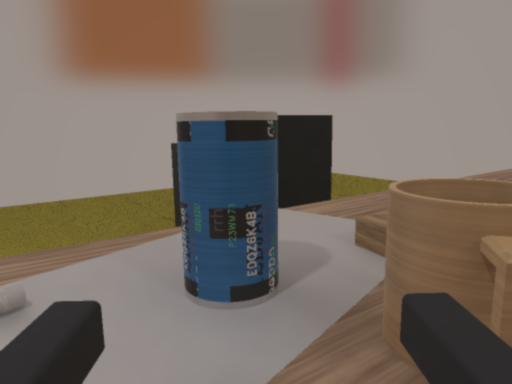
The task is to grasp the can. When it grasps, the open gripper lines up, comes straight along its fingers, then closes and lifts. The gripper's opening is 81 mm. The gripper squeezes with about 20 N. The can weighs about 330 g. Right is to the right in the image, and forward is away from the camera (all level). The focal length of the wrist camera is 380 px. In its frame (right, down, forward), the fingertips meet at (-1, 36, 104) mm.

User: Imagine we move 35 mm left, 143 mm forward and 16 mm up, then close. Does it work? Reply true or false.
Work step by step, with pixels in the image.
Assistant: Open fingertips: (134, 185) and (262, 183)
Their height above the table: 77 mm
Way in: a finger hits the can at (263, 194).
Answer: false

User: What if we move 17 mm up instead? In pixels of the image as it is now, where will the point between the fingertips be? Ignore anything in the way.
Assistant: (251, 264)

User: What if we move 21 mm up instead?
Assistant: (251, 250)
